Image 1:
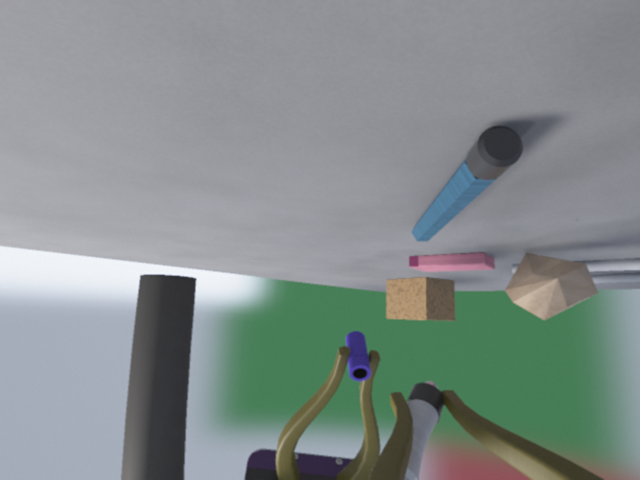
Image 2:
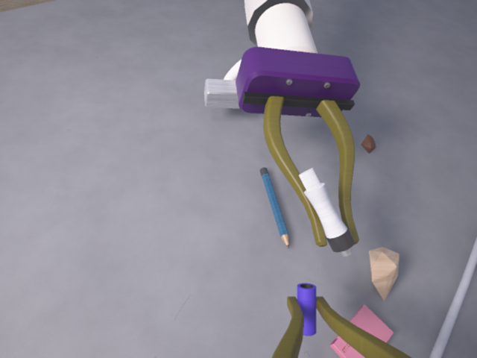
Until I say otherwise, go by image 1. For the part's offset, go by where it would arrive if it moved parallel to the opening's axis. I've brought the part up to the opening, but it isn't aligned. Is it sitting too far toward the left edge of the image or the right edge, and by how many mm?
The right edge, 34.2 mm
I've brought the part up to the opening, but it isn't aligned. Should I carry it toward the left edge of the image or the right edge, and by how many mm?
The left edge, 34.2 mm
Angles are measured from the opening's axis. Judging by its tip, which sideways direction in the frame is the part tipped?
Right
